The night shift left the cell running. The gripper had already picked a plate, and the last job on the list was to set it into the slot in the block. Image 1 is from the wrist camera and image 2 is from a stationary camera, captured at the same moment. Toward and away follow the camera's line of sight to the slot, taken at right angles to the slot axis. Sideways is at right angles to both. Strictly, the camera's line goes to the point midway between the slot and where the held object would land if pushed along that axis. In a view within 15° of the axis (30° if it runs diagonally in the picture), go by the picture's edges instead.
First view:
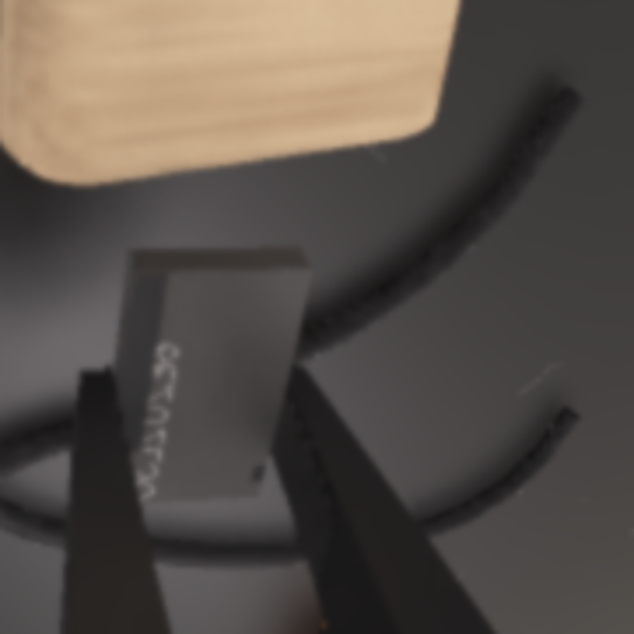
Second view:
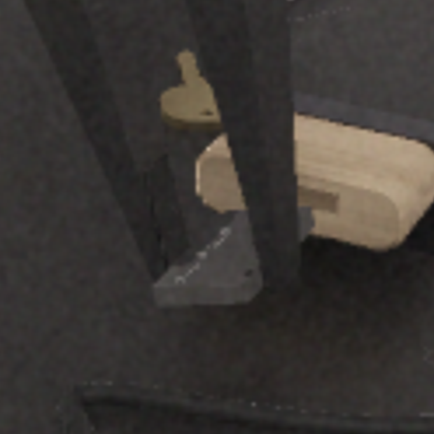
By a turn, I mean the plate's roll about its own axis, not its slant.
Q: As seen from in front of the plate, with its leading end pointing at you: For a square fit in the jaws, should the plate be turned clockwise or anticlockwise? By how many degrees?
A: 0°
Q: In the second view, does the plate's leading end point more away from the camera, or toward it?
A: away
